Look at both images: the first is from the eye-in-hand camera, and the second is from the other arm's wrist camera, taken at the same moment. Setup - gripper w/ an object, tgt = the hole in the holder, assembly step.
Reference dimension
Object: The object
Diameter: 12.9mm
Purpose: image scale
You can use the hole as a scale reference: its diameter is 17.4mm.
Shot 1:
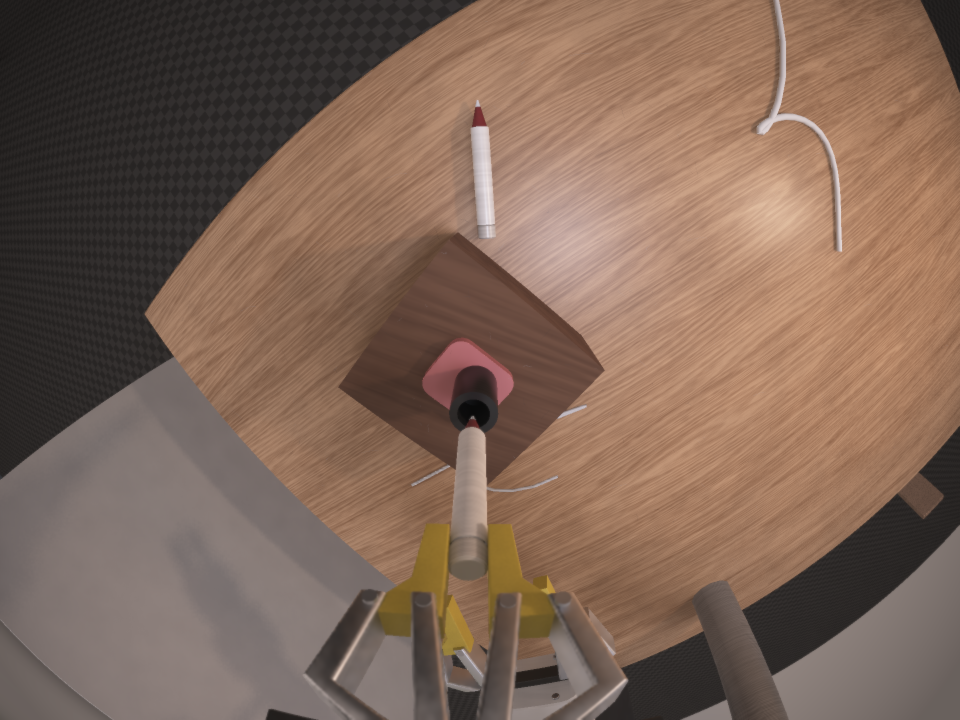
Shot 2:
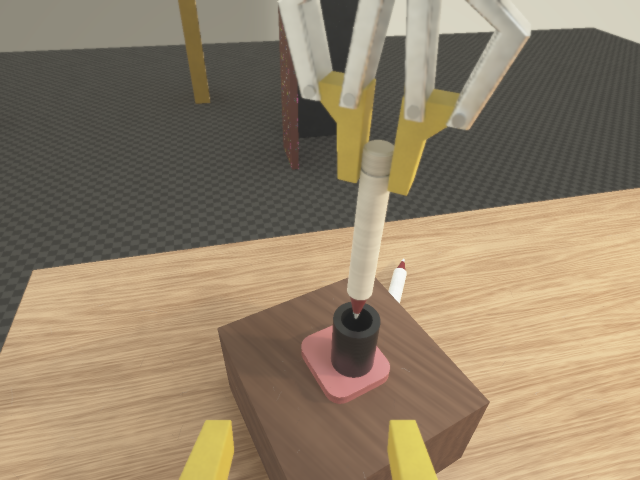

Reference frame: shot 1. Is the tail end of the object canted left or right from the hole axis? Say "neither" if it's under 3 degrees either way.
neither
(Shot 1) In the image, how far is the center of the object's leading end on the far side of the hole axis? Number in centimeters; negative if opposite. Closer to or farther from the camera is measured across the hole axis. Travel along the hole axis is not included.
0.09
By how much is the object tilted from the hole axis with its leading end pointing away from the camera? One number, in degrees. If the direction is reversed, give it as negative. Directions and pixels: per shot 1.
0
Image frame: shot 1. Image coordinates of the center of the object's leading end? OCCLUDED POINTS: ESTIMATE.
(472, 417)
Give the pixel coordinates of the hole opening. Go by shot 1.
(473, 414)
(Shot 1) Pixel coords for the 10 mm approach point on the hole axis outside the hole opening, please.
(472, 423)
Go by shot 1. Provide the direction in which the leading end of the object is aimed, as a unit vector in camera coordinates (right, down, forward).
[0.00, -0.36, 0.93]
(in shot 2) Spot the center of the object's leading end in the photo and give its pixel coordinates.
(355, 317)
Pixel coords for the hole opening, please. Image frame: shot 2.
(356, 319)
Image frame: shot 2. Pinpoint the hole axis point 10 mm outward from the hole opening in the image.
(358, 306)
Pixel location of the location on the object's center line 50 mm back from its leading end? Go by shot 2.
(365, 248)
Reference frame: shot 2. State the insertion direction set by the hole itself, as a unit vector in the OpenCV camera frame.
[-0.02, 0.77, 0.64]
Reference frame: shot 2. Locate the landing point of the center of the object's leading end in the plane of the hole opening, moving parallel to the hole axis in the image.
(355, 319)
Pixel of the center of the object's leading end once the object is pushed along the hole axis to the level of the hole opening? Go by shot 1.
(472, 415)
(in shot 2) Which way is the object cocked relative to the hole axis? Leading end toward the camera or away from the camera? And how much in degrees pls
0 degrees
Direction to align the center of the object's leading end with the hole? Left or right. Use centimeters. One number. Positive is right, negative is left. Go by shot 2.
0.06
